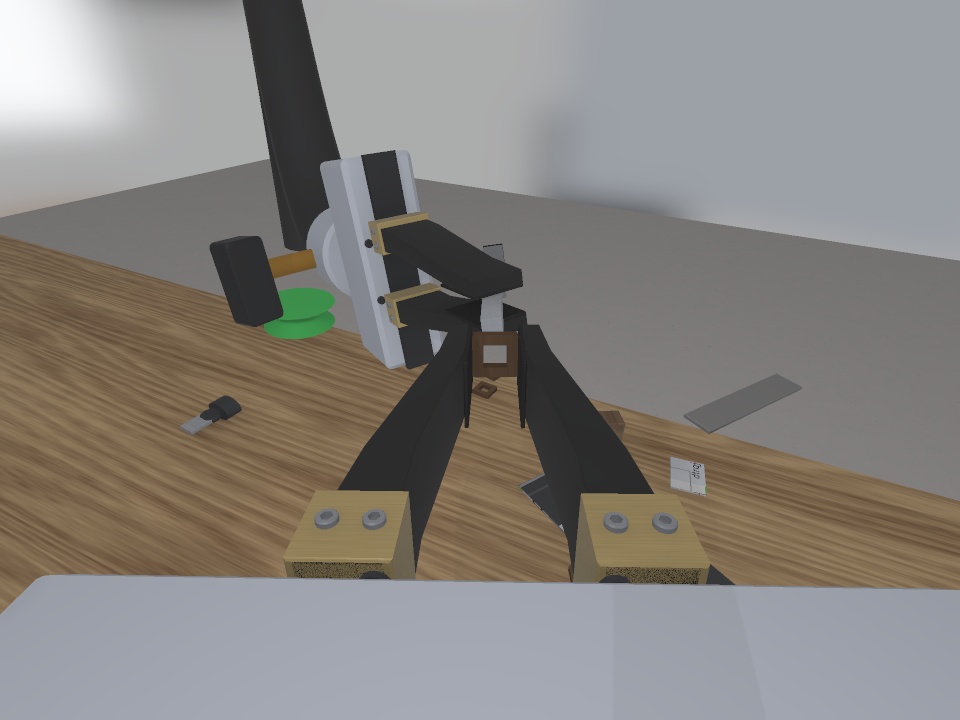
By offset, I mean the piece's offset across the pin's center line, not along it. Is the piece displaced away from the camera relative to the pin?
Yes

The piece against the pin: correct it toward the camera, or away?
toward the camera

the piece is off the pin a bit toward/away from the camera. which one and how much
away, 9.0 mm

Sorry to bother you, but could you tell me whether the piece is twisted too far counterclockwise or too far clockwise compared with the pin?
Clockwise

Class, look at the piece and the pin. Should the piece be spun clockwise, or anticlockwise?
anticlockwise

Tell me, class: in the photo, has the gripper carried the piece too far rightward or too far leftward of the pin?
It has carried it too far rightward.

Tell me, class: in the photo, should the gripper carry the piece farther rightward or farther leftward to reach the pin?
It should carry it farther leftward.

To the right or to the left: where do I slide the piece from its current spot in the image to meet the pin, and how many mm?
To the left, 1.1 mm
